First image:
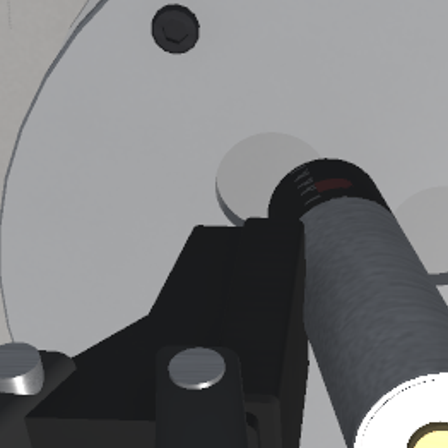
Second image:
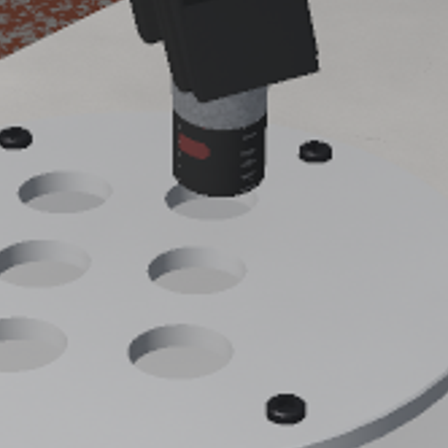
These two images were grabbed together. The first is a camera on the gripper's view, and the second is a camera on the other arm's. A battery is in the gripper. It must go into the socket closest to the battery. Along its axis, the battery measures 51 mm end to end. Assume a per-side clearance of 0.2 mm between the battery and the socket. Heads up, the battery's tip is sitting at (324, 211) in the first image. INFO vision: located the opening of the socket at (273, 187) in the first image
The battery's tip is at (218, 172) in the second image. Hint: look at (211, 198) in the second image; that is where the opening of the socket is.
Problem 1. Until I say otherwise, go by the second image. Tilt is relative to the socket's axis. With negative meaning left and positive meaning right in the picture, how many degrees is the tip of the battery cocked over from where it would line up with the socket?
-2°
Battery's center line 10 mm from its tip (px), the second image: (219, 117)
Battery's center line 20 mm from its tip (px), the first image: (359, 285)

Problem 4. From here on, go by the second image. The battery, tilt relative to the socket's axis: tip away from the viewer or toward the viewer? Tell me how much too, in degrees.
Away, 8°

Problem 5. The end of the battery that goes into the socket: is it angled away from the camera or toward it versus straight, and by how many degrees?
Away from the camera, 8°
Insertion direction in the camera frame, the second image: [-0.05, 0.79, 0.60]
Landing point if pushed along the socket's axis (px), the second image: (219, 216)
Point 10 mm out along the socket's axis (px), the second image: (210, 140)
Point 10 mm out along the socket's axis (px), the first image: (274, 219)

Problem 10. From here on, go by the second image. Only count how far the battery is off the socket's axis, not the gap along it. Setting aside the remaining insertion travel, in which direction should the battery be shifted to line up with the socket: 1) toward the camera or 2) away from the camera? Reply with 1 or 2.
2

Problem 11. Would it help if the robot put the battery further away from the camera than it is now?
Yes

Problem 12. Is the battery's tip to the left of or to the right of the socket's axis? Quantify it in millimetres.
Right, 1 mm
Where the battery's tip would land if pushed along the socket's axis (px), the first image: (321, 188)
